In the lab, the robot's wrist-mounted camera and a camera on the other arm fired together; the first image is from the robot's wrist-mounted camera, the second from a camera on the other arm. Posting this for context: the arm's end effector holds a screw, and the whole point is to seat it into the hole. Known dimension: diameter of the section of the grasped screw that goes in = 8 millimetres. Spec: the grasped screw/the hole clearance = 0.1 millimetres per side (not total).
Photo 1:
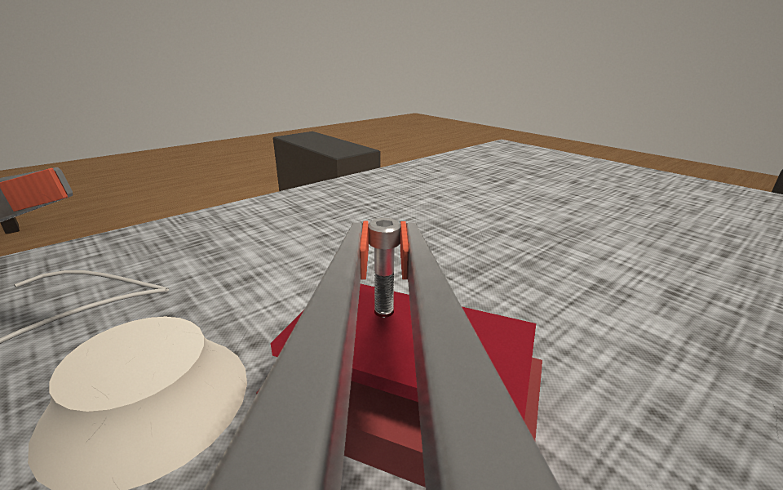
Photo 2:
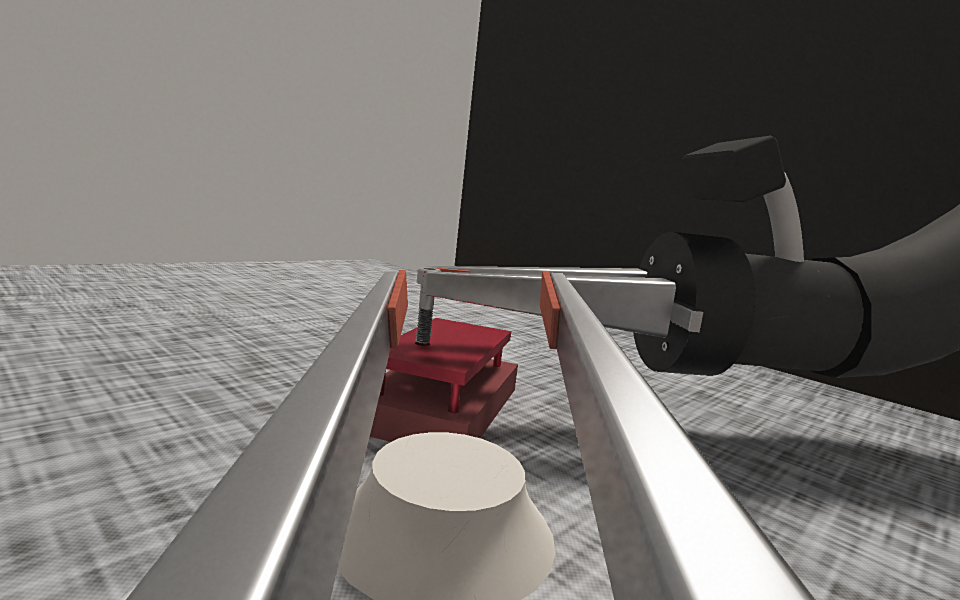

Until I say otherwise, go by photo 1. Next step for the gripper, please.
It's lined up and straight, so slide it straight in.
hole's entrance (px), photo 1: (384, 311)
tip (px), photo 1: (384, 309)
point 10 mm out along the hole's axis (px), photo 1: (384, 291)
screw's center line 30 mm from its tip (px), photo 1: (384, 245)
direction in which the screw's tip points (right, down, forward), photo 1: [-0.01, 0.90, 0.45]
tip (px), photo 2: (422, 341)
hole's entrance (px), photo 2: (422, 343)
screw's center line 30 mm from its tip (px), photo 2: (428, 286)
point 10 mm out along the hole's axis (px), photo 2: (424, 325)
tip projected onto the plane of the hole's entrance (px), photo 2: (422, 343)
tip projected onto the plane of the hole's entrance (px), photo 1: (384, 311)
